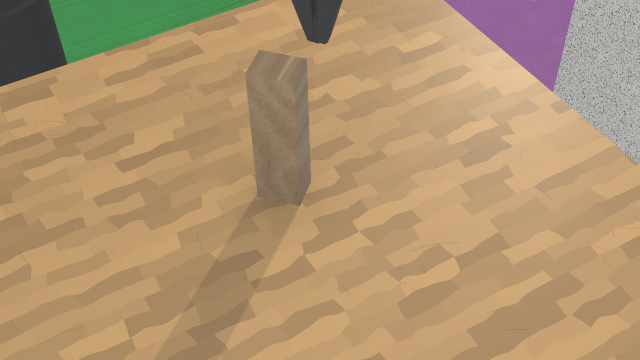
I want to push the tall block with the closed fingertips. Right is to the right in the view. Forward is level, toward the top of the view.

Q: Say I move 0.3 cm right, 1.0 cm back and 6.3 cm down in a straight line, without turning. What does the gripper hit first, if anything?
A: Nothing
